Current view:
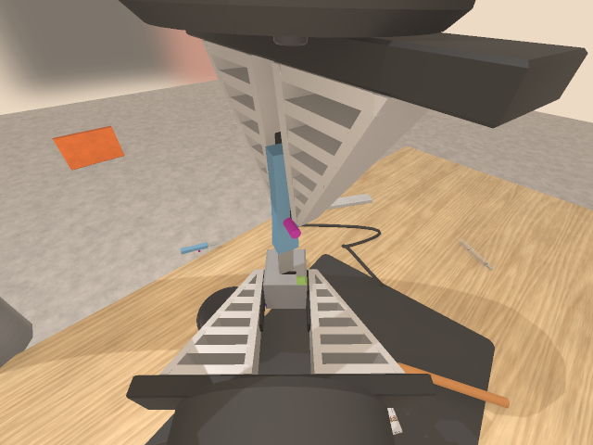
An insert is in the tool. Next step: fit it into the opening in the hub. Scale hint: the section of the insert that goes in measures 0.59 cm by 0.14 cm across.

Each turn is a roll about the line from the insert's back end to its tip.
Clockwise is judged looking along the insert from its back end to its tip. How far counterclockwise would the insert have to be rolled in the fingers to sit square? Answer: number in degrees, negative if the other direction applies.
11
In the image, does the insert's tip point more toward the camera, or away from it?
away
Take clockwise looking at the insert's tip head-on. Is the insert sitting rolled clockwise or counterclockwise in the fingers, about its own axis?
counterclockwise
